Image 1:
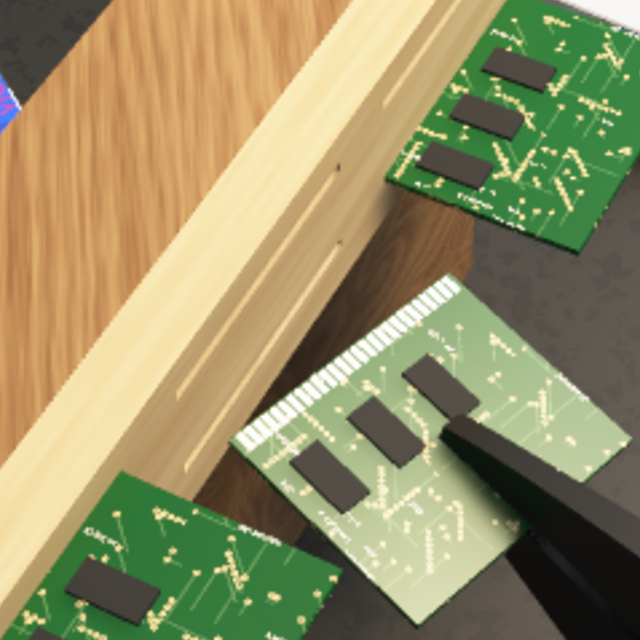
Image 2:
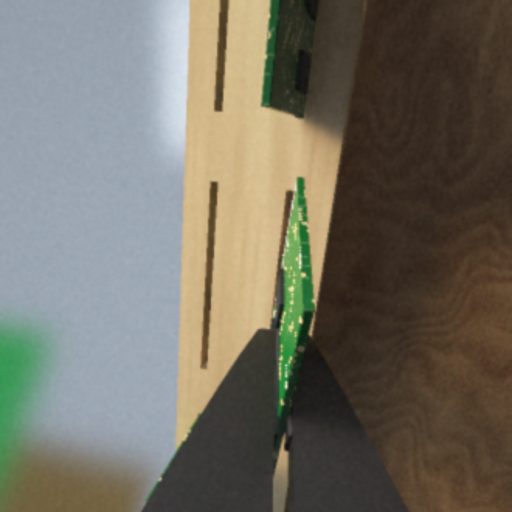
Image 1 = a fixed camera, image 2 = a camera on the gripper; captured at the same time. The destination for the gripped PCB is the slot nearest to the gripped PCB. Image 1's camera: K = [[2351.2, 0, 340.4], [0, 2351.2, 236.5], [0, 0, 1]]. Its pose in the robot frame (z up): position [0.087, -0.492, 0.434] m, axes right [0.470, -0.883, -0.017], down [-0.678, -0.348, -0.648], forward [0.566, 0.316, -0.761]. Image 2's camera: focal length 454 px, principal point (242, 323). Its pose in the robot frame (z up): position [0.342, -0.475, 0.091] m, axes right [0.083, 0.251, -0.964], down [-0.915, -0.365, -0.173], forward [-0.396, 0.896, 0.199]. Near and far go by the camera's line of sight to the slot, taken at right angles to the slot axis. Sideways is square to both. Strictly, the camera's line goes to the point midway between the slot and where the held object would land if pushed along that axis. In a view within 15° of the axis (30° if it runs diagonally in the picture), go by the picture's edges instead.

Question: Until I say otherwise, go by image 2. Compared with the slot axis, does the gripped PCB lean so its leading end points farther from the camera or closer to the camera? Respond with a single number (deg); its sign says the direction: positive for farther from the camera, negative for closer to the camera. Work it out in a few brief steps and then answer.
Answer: Leading end at (281, 285)
30 mm back along its center line: (279, 372)
If it were straight, that would be at (253, 331)
The difference has a component of 26.1 px farther from the camera
At about 4.58 px/mm, that's 26.1 / 4.58 = 5.7 mm
Its tail end leans asin(5.7 / 30) = 11° that way, so its leading end points closer to the camera
=> -11
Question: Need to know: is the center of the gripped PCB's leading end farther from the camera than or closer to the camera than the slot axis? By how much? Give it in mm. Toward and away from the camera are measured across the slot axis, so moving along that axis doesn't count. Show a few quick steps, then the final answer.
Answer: Image 2: leading end at (281, 285), slot at (277, 294)
Image 1: leading end at (341, 355), slot at (266, 350)
Let g be the gap along the axis, d the offset away from image 2's camera, and s the offset to the right in image 2
s ≈ -0.5 mm
In image 2 it looks -2.5 mm out along the axis: 0.36 g + 0.93 d + 0.01 s = -2.5
In image 1 it looks 12.5 mm out along the axis: 0.95 g - 0.27 d + 0.18 s = 12.5
Solving: g = 11.3 mm, d = -7.0 mm
=> 7.0 mm closer
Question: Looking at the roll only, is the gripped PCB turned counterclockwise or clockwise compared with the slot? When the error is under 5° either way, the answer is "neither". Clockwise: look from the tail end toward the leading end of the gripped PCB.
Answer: neither
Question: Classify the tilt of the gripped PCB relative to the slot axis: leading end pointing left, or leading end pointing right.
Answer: left
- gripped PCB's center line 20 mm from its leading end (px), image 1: (422, 431)
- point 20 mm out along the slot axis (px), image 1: (367, 392)
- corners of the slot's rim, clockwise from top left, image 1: (341, 238), (341, 246), (186, 471), (185, 463)
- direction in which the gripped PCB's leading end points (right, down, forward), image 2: [0.07, -0.64, 0.77]
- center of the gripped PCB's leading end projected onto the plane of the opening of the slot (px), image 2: (288, 273)
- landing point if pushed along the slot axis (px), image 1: (285, 331)
